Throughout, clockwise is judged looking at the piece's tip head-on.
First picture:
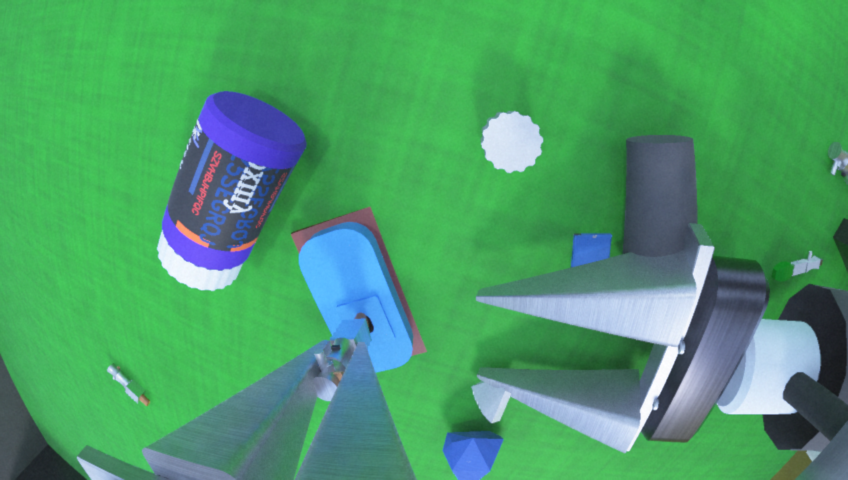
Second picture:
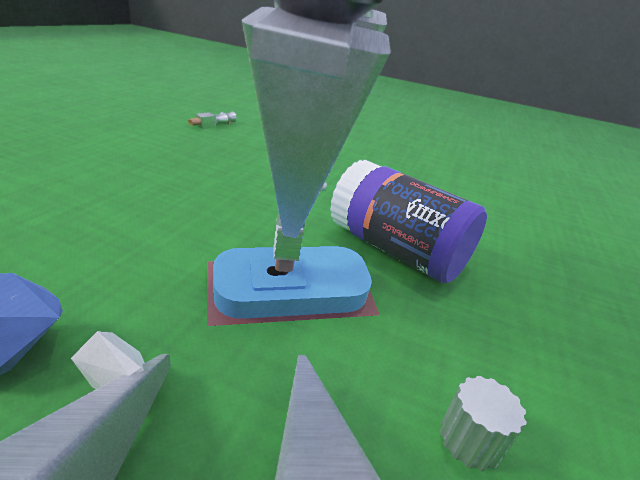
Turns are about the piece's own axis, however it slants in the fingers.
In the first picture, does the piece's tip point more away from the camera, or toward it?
away
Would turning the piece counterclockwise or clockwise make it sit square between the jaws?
counterclockwise
